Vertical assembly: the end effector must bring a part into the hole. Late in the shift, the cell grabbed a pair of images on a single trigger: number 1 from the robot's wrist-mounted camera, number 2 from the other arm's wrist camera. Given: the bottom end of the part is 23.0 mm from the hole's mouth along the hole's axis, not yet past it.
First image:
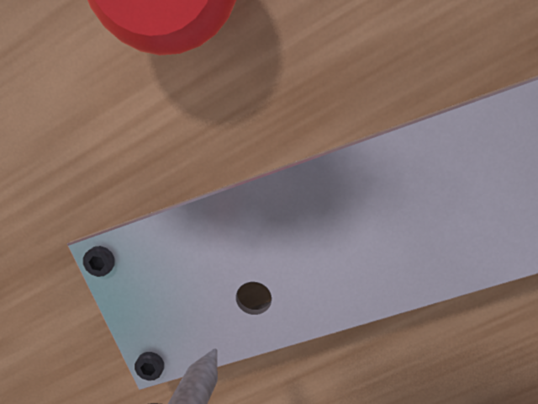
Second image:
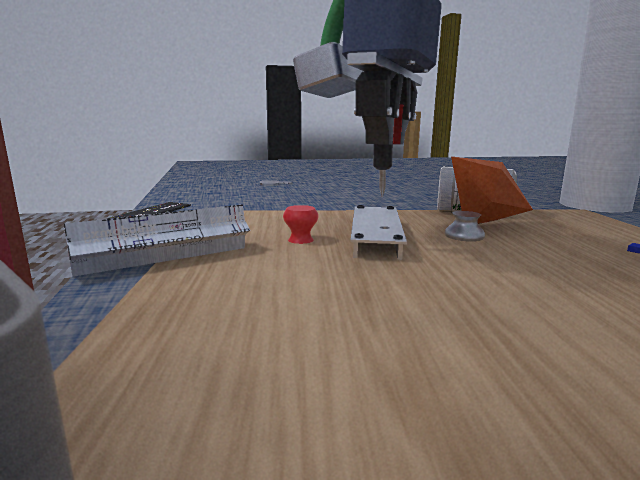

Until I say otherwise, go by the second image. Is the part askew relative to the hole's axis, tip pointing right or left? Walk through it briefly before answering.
Tip at (382, 197)
30 mm back along its center line: (382, 154)
If it were straight, that would be at (384, 154)
The difference has a component of 1.5 px left
At about 1.47 px/mm, that's 1.5 / 1.47 = 1.0 mm
Its rear end leans asin(1.0 / 30) = 2° that way, so its tip points right
So: Right
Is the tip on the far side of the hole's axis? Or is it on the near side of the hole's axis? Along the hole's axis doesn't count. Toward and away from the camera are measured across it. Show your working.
The second image: tip at (382, 197), hole at (384, 227)
The first image: tip at (215, 350), hole at (253, 298)
Let g be the gap along the axis, d the offset away from the second image's camera, and s the offset to the right in the second image
s ≈ -3.0 mm
In the second image it looks 21.5 mm out along the axis: 0.97 g + 0.25 d = 21.5
In the first image it looks -4.2 mm across the axis (right is positive): 0.86 d + 0.5 s = -4.2
Solving: g = 23.0 mm, d = -3.1 mm
So: Near side
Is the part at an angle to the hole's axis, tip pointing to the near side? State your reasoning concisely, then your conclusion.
If it were straight, the part would be seen about 79° from end-on
It's seen about 74° from end-on
Its rear end leans 79 - 74 = 5° to the near side, so its tip points to the far side
So: No
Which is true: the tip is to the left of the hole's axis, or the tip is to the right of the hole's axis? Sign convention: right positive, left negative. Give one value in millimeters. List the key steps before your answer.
Tip at (382, 197), hole at (384, 227)
Gap along the axis ≈ 23.0 mm
Pushed straight in, it lands at (380, 228)
Its miss has a component of 4.2 px left
Scale that way ≈ 1.39 px/mm
Offset = 4.2 / 1.39 = 3.0 mm
So: -3.0
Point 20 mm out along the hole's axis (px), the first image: (241, 351)
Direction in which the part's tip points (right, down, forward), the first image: [0.17, -0.26, 0.95]
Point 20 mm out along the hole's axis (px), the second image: (386, 200)
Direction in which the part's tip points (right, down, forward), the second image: [0.04, 0.93, 0.36]
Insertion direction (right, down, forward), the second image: [-0.01, 0.96, 0.28]
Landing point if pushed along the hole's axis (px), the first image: (235, 289)
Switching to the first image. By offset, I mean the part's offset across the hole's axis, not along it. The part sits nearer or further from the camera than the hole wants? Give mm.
Nearer, 0.8 mm.
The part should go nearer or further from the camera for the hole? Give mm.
Further, 0.8 mm.
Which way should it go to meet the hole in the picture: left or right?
Right
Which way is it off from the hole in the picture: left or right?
Left
